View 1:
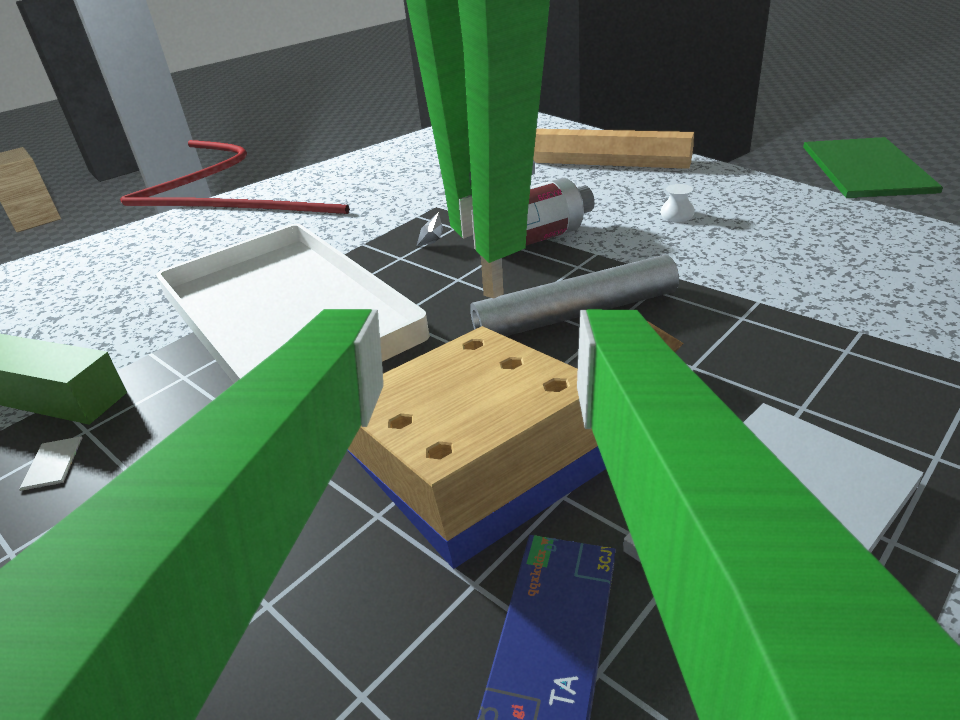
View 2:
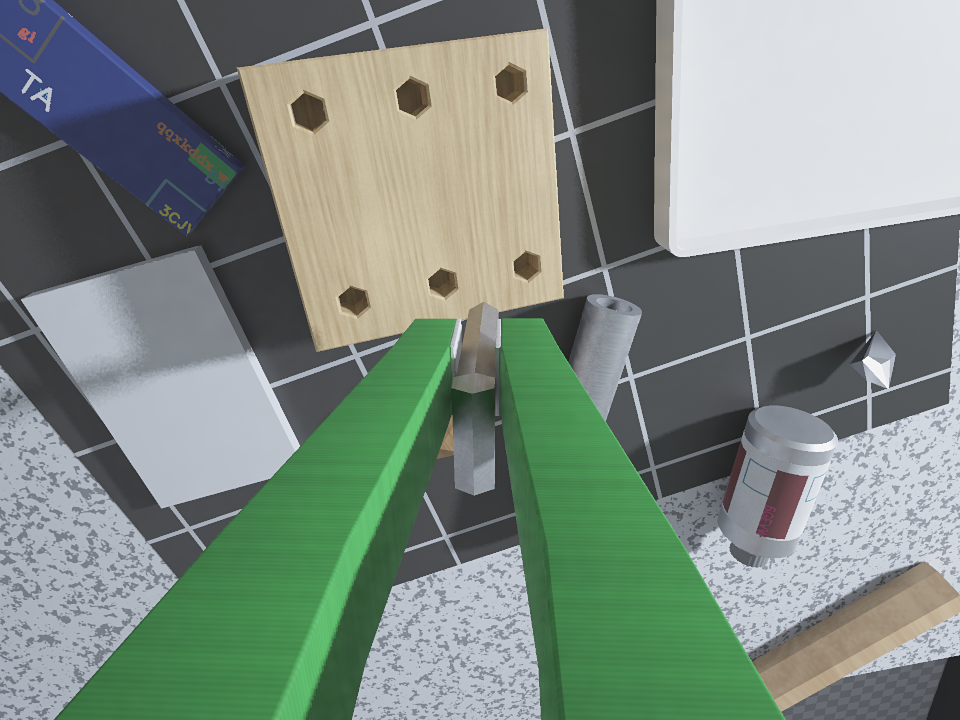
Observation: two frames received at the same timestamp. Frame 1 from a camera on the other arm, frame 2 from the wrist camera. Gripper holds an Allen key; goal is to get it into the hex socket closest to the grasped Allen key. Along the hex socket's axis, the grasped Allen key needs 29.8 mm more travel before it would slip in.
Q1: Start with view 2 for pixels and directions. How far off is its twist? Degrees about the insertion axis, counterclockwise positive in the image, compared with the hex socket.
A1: -6.6
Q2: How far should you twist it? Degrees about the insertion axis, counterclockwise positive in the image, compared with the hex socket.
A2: +6.6
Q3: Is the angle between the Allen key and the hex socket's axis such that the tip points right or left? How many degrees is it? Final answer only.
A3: 17.5° right
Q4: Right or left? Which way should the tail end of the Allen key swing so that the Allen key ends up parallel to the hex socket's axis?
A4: Right
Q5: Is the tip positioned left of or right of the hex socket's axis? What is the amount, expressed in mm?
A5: 5 mm right
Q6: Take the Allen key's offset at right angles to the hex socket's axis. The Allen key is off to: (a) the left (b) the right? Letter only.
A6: b
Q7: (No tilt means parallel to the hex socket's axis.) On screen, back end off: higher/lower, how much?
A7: Higher, 1.7°
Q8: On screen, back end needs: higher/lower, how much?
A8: Lower, 1.7°
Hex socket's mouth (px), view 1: x=511, y=363
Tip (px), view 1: x=493, y=292
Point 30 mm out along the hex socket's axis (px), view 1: x=498, y=295
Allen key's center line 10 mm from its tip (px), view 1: x=492, y=271
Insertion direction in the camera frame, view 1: [0.18, 0.87, 0.47]
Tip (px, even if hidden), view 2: x=483, y=316
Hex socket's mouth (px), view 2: x=442, y=284
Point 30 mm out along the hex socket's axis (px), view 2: x=465, y=317
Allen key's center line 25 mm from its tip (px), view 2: x=479, y=353
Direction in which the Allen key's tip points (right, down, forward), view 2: [0.04, -0.40, 0.92]
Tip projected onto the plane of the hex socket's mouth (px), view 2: x=458, y=283
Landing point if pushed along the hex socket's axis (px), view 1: x=506, y=358
